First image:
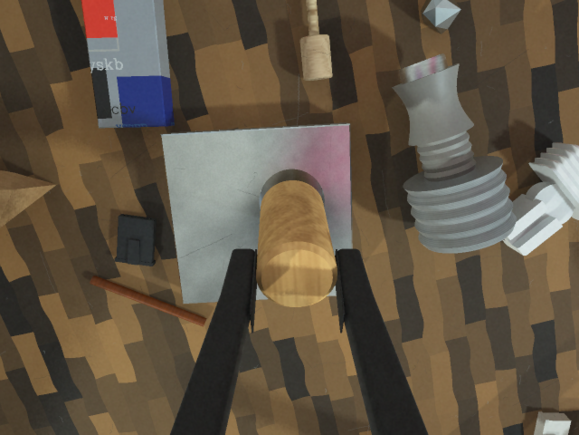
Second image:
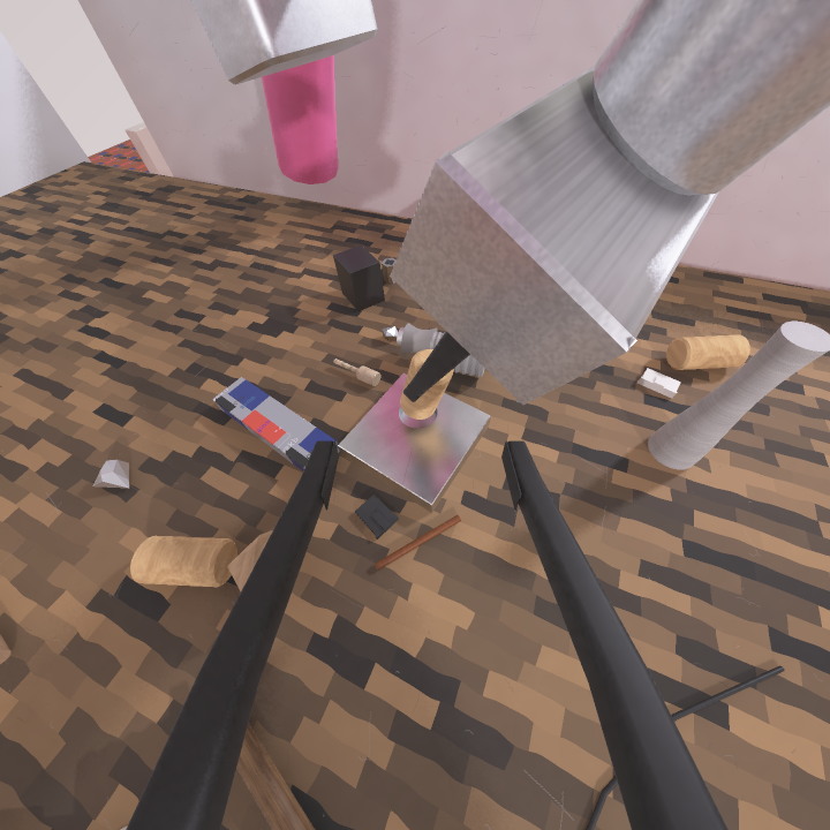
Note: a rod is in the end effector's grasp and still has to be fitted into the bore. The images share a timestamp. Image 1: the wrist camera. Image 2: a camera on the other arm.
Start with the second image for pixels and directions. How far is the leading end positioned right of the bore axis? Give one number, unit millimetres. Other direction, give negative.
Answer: 0
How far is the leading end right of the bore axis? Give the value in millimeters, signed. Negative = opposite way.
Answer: 0
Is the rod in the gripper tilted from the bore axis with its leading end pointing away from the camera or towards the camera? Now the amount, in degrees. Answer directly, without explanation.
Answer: Away, 8 deg
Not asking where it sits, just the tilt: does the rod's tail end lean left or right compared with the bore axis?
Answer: Right
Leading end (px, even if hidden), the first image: (291, 207)
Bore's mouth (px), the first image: (291, 201)
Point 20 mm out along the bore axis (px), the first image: (292, 211)
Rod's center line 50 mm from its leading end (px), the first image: (296, 272)
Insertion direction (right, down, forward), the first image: [0.00, -0.25, 0.97]
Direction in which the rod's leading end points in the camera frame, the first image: [-0.03, -0.49, 0.87]
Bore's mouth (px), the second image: (418, 412)
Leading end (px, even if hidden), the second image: (417, 404)
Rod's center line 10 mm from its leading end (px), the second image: (420, 398)
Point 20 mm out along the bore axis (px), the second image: (417, 397)
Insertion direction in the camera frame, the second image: [0.04, 0.57, 0.82]
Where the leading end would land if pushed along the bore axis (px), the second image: (418, 412)
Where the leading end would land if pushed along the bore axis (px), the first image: (291, 202)
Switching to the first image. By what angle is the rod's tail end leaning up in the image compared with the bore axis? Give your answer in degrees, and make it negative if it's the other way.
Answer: -15
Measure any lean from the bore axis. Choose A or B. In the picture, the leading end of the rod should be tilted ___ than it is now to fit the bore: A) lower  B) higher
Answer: A
